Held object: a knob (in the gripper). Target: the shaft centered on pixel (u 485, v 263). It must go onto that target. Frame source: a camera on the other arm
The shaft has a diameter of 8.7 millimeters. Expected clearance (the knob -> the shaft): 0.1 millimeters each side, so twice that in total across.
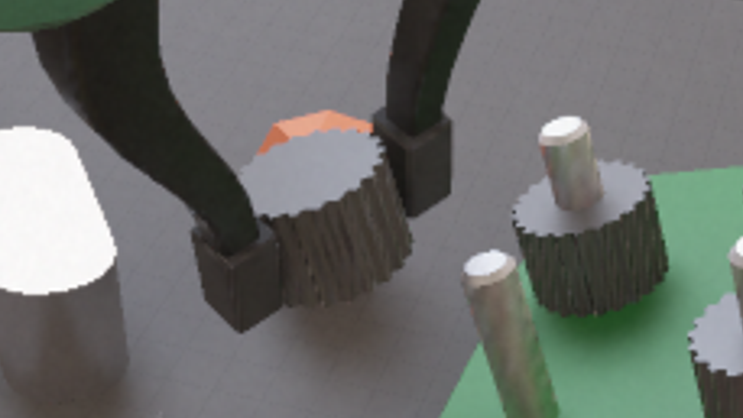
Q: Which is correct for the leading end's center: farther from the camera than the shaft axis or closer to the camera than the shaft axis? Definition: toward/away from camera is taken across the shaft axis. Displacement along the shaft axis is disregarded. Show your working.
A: Leading end at (338, 261), shaft at (485, 263)
Gap along the axis ≈ 0.9 mm
Pushed straight on, it lands at (340, 266)
Its miss has a component of 46.1 px farther from the camera
Scale that way ≈ 3.06 px/mm
Offset = 46.1 / 3.06 = 15.1 mm
Answer: farther
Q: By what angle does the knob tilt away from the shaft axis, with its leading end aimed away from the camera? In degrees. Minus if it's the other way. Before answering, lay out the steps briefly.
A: If it were straight, the knob would be seen about 63° from end-on
It's seen about 60° from end-on
Its back end leans 63 - 60 = 3° closer to the camera, so its leading end points farther from the camera
Answer: +3
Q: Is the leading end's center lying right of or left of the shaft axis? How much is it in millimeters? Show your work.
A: Leading end at (338, 261), shaft at (485, 263)
Gap along the axis ≈ 0.9 mm
Pushed straight on, it lands at (340, 266)
Its miss has a component of 138.2 px left
Scale that way ≈ 6.45 px/mm
Offset = 138.2 / 6.45 = 21.4 mm
Answer: 21.4 mm left
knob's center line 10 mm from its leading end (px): (318, 208)
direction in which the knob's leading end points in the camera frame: [0.26, 0.71, 0.65]
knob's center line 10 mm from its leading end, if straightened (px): (317, 207)
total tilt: 3°
